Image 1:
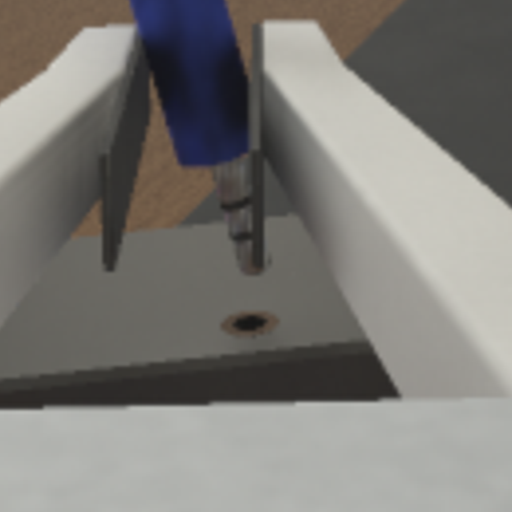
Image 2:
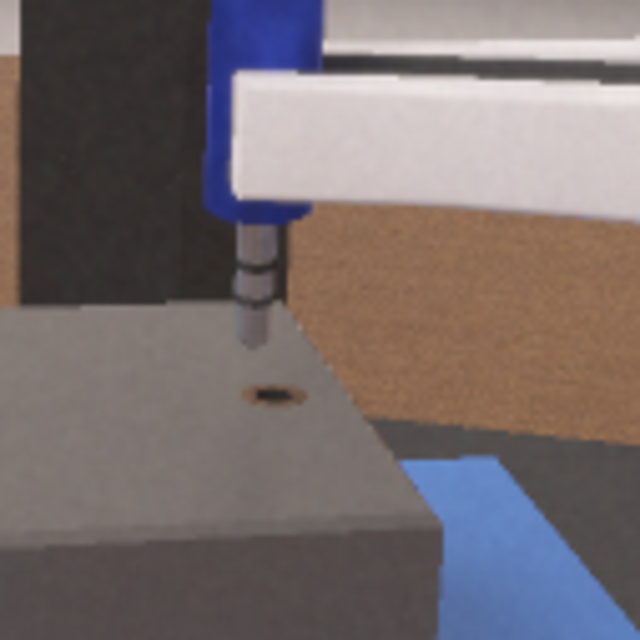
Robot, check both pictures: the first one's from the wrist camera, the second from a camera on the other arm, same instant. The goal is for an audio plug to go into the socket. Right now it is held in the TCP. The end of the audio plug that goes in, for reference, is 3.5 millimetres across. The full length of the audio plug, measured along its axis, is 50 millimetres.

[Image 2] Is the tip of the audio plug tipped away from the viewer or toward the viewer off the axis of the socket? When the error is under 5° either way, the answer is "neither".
away
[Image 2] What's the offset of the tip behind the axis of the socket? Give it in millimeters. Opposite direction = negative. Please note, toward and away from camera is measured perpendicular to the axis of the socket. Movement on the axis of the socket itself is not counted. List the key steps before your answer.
Image 2: tip at (252, 340), socket at (274, 395)
Image 1: tip at (257, 271), socket at (249, 323)
Let g be the gap along the axis, d the offset away from image 2's camera, and s the offset to the right in image 2
s ≈ -2.2 mm
In image 2 it looks 5.0 mm out along the axis: 0.94 g + 0.33 d = 5.0
In image 1 it looks 1.3 mm across the axis (right is positive): 0.98 d - 0.18 s = 1.3
Solving: g = 5.0 mm, d = 0.9 mm
Answer: +0.9
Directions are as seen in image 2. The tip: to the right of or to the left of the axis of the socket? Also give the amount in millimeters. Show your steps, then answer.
Tip at (252, 340), socket at (274, 395)
Gap along the axis ≈ 5.0 mm
Pushed straight in, it lands at (250, 391)
Its miss has a component of 23.8 px to the left
Scale that way ≈ 10.96 px/mm
Offset = 23.8 / 10.96 = 2.2 mm
Answer: 2.2 mm left
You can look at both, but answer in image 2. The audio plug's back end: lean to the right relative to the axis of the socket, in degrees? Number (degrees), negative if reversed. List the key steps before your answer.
Tip at (252, 340)
30 mm back along its center line: (267, 33)
If it were straight, that would be at (265, 16)
The difference has a component of 2.2 px to the right
At about 11.65 px/mm, that's 2.2 / 11.65 = 0.2 mm
Its back end leans asin(0.2 / 30) = 0° that way
Answer: 0
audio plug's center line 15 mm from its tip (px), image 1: (218, 140)
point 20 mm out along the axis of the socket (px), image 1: (233, 144)
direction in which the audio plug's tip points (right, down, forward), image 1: [0.27, 0.95, 0.14]
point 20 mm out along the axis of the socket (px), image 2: (283, 184)
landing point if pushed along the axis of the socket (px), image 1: (261, 314)
